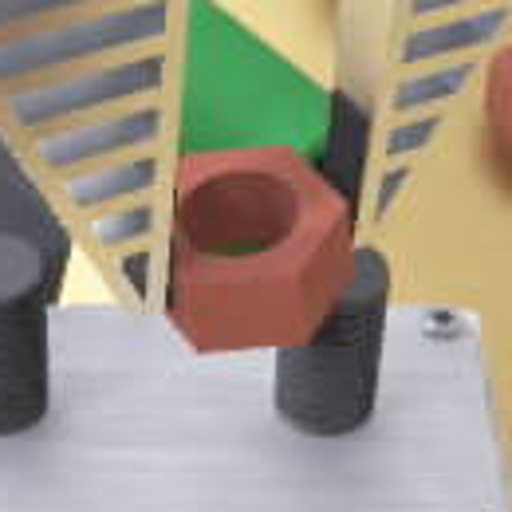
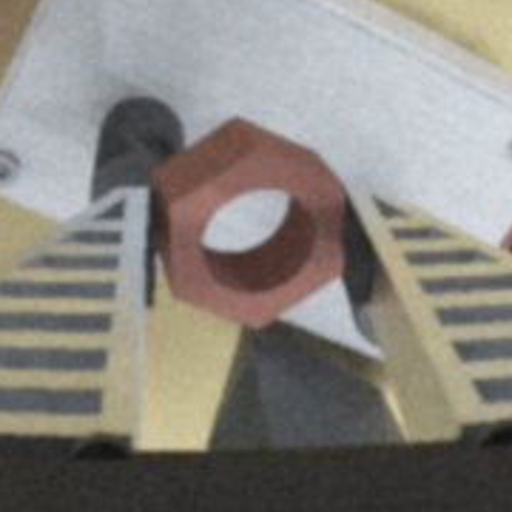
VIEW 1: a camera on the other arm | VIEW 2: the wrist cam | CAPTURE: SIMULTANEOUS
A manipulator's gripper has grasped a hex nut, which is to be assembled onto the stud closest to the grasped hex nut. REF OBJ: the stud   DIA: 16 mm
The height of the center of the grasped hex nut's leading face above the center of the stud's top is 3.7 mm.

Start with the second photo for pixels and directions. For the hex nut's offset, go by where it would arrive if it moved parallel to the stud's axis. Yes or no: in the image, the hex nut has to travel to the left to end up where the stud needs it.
Yes
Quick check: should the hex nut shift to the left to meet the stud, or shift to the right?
It should shift to the left.
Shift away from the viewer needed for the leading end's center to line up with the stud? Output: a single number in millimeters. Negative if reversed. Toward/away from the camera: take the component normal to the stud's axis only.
0.6
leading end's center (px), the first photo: (249,282)
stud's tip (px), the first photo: (337,266)
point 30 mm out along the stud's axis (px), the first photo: (352,95)
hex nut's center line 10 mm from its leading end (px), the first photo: (241,231)
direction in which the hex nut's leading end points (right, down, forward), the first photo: [0.19, 0.62, 0.76]
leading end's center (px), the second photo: (236,203)
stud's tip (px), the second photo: (137,199)
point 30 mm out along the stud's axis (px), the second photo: (130,299)
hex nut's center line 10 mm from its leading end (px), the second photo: (253,232)
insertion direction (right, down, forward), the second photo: [0.00, -0.30, 0.95]
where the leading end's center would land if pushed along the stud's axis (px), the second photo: (235,192)
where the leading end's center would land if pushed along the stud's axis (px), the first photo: (248,302)
